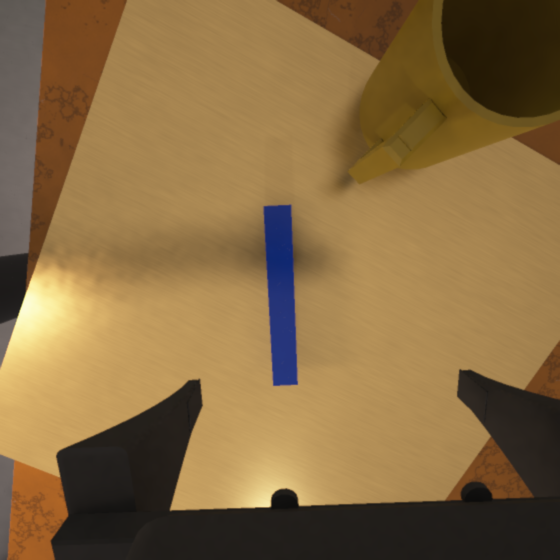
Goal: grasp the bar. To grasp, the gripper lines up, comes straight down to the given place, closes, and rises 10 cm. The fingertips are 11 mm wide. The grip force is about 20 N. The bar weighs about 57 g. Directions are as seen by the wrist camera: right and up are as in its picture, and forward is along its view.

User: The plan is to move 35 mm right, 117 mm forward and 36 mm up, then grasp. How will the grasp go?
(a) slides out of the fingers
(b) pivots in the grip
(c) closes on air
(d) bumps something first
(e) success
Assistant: d

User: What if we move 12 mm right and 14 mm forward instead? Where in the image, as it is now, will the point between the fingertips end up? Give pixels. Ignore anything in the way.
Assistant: [354, 375]

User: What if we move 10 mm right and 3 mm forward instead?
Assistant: [356, 384]
